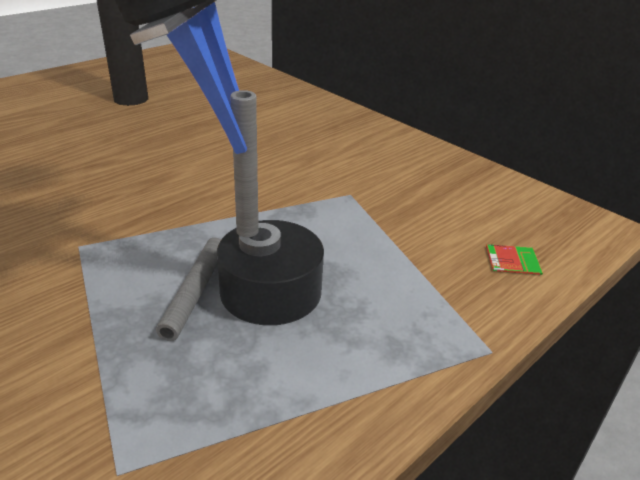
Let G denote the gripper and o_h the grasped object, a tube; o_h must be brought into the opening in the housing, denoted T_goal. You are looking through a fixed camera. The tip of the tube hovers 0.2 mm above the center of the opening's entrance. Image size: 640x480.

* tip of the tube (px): [247, 230]
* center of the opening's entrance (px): [259, 234]
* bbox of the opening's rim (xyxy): [248, 227, 271, 241]
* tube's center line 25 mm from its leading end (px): [246, 203]
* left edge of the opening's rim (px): [248, 234]
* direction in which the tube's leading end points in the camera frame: [-0.05, 0.81, 0.58]
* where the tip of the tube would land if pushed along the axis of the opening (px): [247, 231]
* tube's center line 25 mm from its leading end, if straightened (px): [246, 202]
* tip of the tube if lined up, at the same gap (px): [259, 234]
